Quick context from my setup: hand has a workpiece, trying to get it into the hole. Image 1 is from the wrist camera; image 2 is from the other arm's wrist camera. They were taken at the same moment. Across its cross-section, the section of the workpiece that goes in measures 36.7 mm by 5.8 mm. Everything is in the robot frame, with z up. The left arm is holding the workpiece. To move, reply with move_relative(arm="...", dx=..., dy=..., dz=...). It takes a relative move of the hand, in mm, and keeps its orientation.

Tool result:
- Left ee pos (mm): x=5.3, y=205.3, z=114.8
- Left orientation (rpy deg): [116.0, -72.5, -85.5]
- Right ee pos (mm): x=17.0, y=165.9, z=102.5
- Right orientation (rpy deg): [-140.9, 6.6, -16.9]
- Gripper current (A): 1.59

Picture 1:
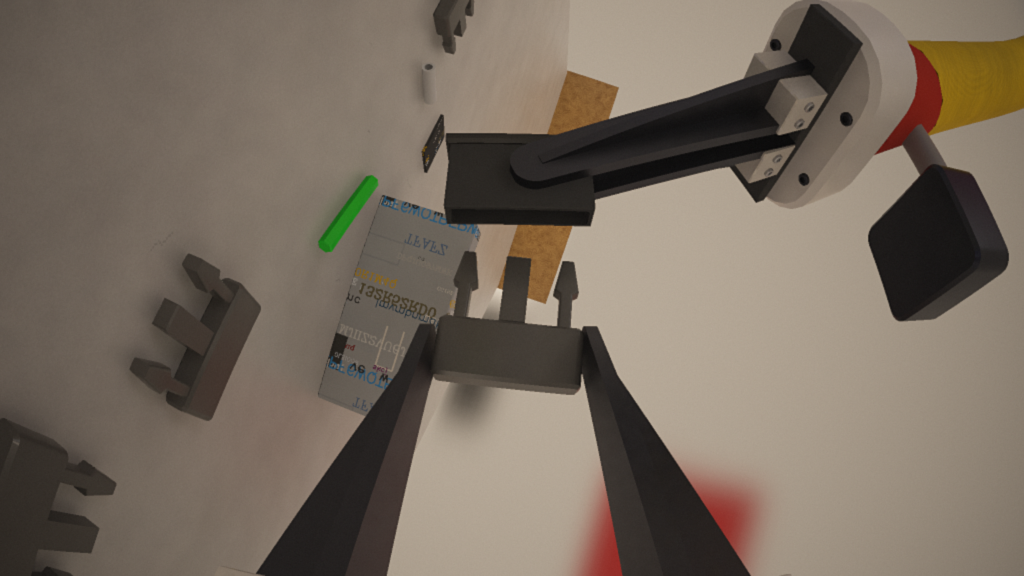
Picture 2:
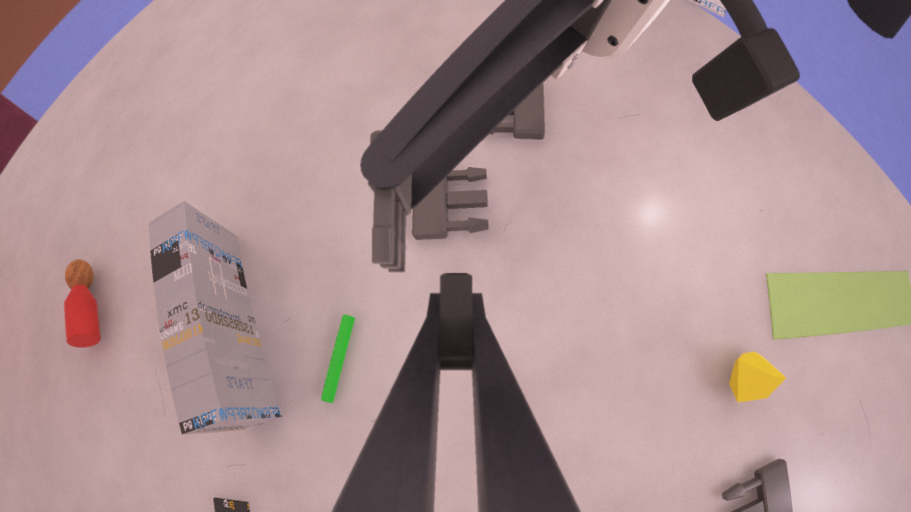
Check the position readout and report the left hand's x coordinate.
5.3
